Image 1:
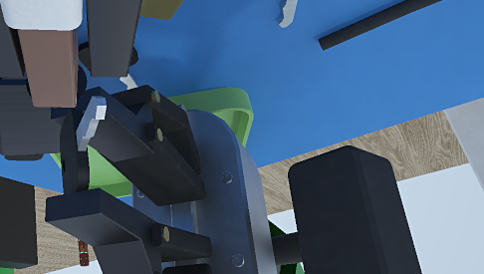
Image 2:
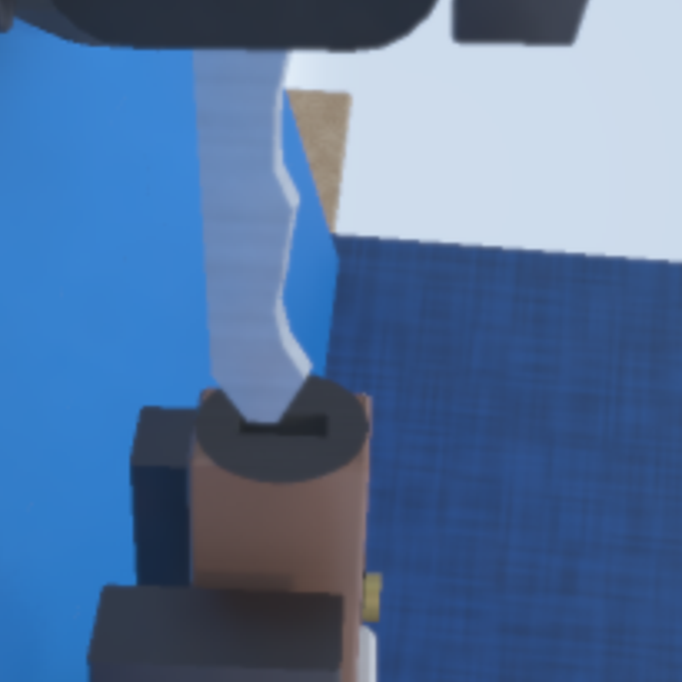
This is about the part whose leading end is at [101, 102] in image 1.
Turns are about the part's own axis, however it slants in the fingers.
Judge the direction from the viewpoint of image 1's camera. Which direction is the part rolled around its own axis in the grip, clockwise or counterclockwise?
Counterclockwise
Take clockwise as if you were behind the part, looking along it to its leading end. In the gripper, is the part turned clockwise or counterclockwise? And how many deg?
Clockwise, 7°
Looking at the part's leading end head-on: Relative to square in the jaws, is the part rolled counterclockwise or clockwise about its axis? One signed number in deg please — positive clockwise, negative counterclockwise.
-7
